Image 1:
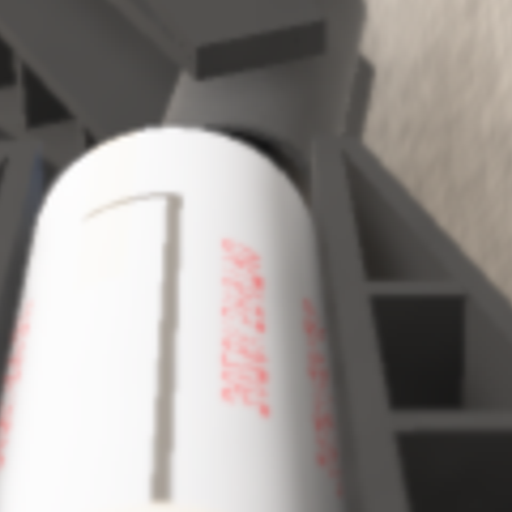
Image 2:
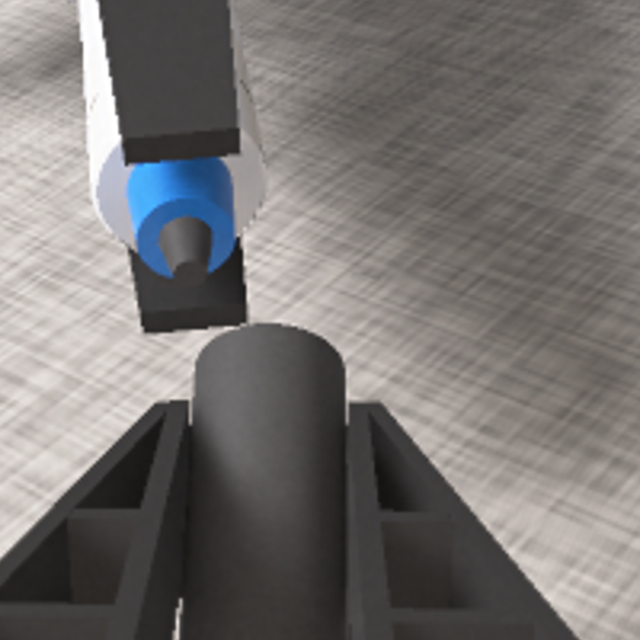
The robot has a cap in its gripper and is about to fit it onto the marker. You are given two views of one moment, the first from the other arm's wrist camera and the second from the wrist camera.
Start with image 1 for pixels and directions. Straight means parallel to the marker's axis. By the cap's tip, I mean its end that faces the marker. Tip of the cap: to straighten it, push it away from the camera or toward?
Toward
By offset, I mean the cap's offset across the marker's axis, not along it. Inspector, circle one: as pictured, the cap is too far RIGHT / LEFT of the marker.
Right
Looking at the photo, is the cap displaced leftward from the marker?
No
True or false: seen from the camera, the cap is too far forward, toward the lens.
False
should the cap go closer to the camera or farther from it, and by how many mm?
closer to the camera, 6.7 mm
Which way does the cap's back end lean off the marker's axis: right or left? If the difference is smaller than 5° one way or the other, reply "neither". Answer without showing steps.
Right
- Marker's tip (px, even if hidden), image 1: (178, 178)
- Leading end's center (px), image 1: (231, 202)
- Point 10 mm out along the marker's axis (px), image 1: (180, 132)
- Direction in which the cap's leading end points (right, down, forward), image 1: [-0.22, 0.48, -0.85]
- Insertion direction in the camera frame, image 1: [-0.07, 0.36, -0.93]
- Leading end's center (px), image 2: (269, 370)
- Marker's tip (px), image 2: (190, 273)
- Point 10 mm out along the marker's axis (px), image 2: (198, 336)
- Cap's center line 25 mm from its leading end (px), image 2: (264, 584)
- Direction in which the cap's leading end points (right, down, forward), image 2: [0.05, -0.81, 0.58]
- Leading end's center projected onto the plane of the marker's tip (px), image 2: (257, 297)
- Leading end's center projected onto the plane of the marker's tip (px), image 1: (233, 260)
